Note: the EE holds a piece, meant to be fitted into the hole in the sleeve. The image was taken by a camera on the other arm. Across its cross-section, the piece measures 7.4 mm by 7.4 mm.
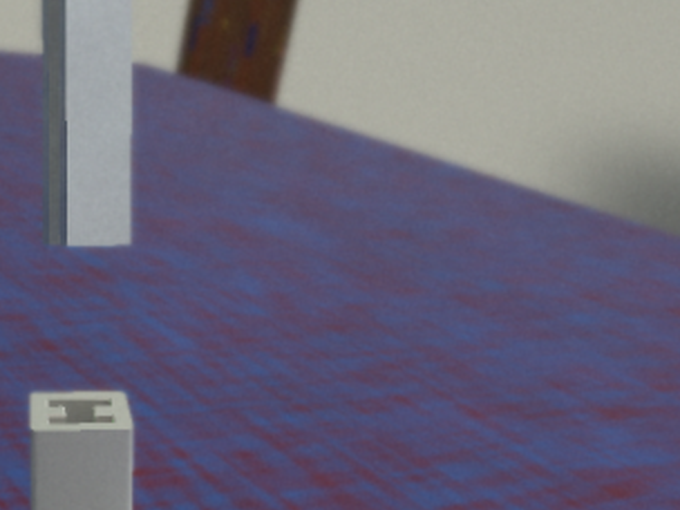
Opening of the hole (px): [79, 410]
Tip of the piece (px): [86, 244]
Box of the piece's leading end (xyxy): [45, 243, 128, 246]
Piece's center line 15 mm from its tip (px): [85, 106]
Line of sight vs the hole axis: 68 degrees
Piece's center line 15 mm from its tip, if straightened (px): [87, 106]
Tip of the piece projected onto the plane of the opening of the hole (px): [85, 434]

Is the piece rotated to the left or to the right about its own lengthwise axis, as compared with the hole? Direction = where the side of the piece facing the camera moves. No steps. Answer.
Right

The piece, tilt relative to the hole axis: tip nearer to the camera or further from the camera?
Nearer

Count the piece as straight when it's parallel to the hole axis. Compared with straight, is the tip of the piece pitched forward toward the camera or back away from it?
The tip is pitched forward toward the camera.

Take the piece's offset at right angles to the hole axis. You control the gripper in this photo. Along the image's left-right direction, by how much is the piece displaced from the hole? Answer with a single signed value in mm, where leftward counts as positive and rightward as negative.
-0.7 mm

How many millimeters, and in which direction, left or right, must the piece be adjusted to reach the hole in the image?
0.7 mm, left

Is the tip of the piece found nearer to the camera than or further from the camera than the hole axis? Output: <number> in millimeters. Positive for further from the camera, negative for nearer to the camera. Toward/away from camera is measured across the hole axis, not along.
-7.5

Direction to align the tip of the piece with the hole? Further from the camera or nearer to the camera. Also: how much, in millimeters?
7.5 mm further

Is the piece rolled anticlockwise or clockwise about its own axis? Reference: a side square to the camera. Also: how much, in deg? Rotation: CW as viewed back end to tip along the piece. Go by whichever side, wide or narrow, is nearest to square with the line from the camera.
22 degrees anticlockwise
